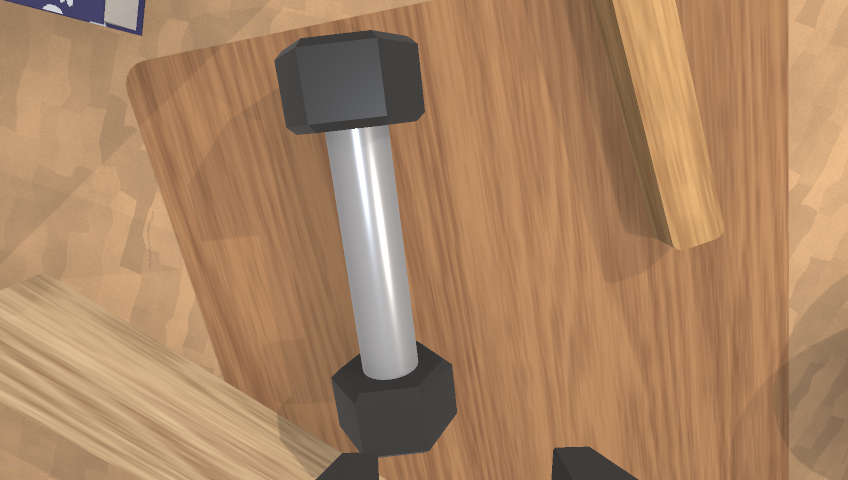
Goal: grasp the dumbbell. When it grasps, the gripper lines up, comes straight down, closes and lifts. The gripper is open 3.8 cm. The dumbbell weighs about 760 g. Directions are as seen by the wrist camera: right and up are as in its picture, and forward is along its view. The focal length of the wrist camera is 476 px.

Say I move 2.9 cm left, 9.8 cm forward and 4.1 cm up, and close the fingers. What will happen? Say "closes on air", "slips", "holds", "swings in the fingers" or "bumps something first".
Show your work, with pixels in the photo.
Open fingertips: [331, 263] and [421, 261]
Their height above the table: 1.5 cm
Way in: clear.
The fingers overlap it by 2.0 cm from their tips.
Width at the pads: 2.4 cm
Once gripped, the pads press on it about 5° from head-on.
Weight: about 760 g
Center of mass: [374, 254], 0.6 cm horizontally from the middle of where it's gripped
The pads can hold that.
Answer: holds

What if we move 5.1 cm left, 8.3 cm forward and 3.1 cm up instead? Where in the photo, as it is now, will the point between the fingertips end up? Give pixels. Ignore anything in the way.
[318, 288]
